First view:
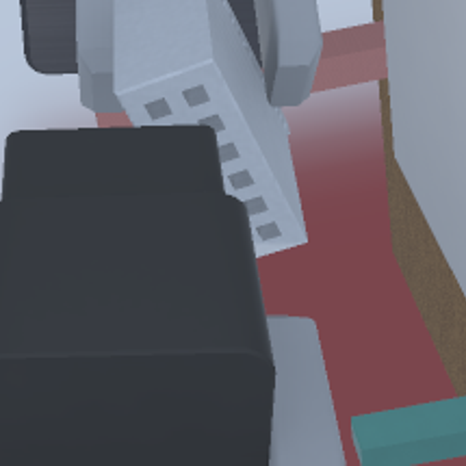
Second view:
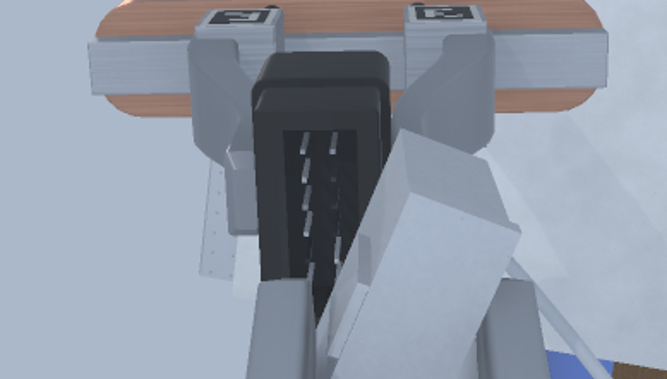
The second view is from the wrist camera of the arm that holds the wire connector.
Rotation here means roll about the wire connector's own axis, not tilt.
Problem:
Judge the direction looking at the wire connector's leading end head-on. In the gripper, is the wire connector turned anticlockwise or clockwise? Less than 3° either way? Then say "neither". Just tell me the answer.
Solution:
anticlockwise
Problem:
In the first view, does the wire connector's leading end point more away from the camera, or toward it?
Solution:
toward
